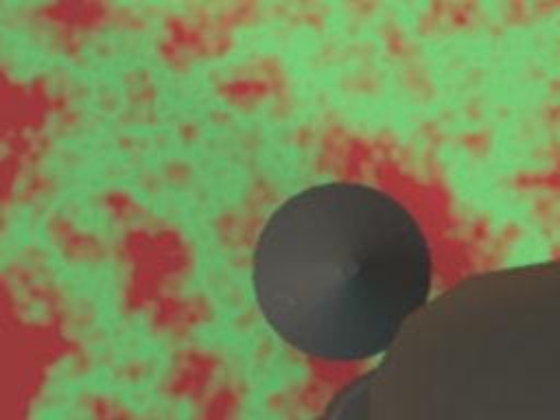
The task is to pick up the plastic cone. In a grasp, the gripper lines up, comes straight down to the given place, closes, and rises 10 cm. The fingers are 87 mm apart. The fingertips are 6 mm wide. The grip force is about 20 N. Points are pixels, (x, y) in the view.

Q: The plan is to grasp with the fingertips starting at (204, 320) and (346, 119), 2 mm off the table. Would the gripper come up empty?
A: Yes
